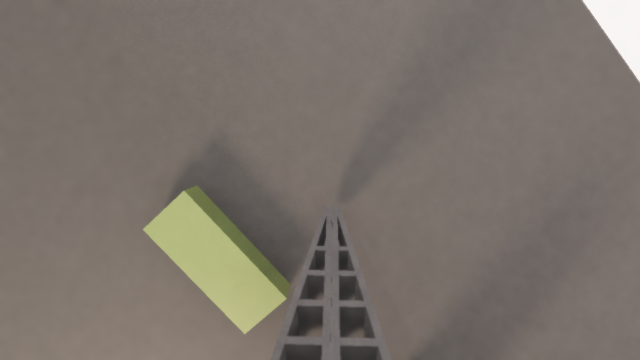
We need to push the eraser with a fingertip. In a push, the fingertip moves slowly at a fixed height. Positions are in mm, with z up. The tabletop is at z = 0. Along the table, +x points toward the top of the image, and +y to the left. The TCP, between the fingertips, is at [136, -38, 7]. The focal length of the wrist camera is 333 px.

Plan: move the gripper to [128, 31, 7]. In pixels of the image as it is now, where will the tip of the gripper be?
[163, 232]

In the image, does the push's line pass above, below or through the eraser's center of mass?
Above it

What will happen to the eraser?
It slides, and turns counterclockwise by about 40° (seen from above).

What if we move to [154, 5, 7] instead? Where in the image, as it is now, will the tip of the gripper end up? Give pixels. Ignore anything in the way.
[223, 169]
